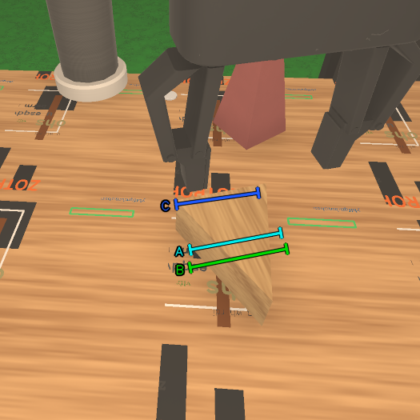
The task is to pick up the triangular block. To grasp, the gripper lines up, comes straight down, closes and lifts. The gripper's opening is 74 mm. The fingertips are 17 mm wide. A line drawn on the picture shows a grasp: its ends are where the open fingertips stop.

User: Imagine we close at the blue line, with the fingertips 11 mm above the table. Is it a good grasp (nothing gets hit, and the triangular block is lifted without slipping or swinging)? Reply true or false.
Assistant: false
